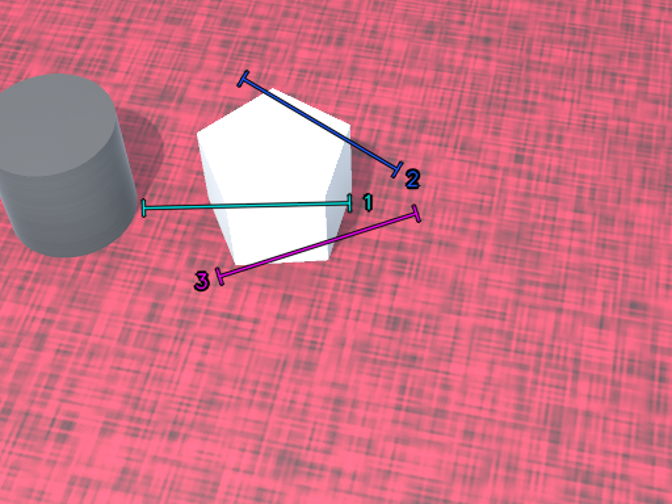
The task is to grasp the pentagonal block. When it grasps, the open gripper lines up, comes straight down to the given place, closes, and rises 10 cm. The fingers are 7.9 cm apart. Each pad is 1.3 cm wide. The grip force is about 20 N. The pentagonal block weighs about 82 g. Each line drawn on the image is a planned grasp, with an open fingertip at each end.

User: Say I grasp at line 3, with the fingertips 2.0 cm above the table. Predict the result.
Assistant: A finger catches its edge, and pushes it aside.
